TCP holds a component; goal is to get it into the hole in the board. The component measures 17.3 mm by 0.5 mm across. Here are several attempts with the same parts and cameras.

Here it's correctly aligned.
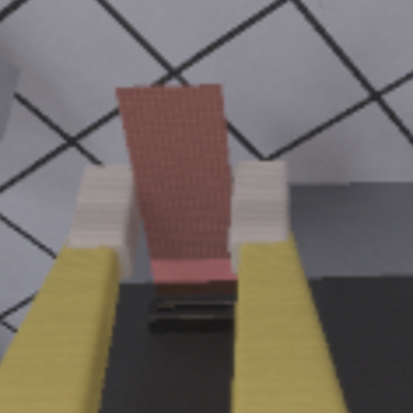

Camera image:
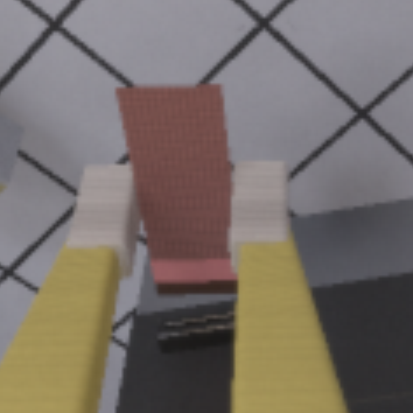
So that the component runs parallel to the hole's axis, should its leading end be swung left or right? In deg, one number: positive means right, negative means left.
+6

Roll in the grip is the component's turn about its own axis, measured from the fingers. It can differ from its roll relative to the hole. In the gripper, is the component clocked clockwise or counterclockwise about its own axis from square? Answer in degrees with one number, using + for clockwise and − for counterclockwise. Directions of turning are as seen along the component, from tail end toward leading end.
0

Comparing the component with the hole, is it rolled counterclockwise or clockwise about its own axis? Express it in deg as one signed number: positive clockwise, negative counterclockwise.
+2

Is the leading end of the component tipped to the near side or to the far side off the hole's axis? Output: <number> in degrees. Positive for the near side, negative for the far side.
-11

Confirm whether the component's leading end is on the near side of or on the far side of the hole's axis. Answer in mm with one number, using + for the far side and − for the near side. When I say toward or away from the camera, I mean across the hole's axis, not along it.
-2

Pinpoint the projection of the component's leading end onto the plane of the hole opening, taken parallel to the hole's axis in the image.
(210, 326)

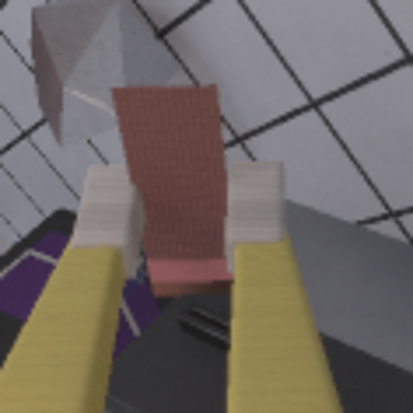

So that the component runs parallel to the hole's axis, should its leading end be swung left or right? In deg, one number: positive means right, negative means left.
+6

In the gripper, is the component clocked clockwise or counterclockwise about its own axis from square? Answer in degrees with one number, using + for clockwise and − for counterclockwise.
0

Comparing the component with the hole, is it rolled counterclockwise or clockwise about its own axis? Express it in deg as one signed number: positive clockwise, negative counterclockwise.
-35

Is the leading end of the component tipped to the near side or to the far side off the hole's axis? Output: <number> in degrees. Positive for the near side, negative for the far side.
-4

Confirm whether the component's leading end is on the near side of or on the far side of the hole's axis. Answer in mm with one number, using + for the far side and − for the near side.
-2

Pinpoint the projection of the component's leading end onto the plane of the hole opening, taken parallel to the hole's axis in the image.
(210, 336)

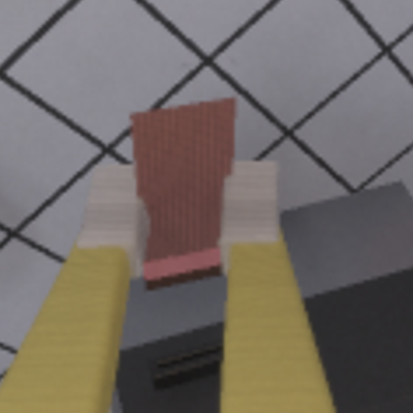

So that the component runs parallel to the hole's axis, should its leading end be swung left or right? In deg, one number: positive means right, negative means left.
+5

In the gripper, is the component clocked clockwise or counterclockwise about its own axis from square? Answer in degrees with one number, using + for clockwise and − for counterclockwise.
-17

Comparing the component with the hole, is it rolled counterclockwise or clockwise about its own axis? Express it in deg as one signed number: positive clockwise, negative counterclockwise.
+1

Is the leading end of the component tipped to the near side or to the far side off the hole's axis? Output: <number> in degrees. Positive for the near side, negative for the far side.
-10

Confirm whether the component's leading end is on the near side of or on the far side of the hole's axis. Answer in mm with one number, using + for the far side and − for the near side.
0

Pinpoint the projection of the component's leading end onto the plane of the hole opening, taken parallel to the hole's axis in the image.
(199, 354)

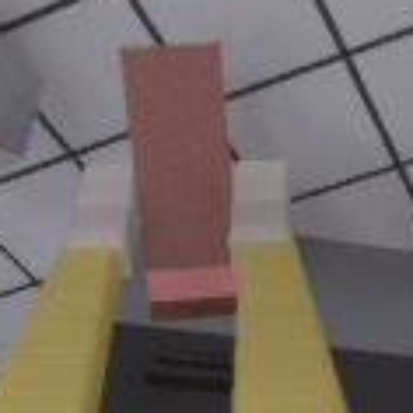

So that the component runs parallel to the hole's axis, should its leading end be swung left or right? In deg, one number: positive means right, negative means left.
-15

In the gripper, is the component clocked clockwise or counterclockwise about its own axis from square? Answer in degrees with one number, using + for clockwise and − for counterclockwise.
-3

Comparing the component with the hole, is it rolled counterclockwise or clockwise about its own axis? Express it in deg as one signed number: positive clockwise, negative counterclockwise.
-1

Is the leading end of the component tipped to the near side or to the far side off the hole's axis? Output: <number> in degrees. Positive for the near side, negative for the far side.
+27

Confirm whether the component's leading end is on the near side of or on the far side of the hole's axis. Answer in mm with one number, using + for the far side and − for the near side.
+3

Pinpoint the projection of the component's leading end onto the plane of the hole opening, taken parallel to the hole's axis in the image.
(191, 347)

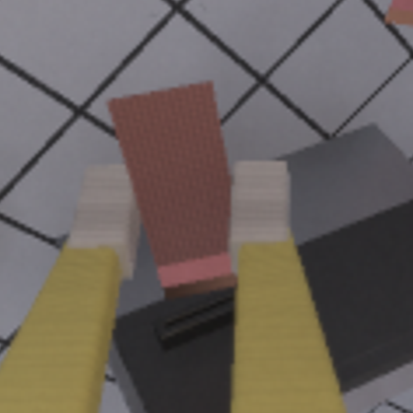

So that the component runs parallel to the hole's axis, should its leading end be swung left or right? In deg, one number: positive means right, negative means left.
-3

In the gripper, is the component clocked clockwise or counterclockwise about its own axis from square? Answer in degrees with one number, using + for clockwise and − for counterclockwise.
-10

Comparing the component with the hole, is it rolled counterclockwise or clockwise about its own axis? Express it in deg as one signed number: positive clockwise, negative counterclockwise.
+16

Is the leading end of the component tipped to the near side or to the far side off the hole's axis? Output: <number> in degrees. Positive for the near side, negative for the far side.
-1

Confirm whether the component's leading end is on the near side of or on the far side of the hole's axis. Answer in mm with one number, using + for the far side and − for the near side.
-6

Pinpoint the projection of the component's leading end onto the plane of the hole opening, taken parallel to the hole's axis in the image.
(215, 328)
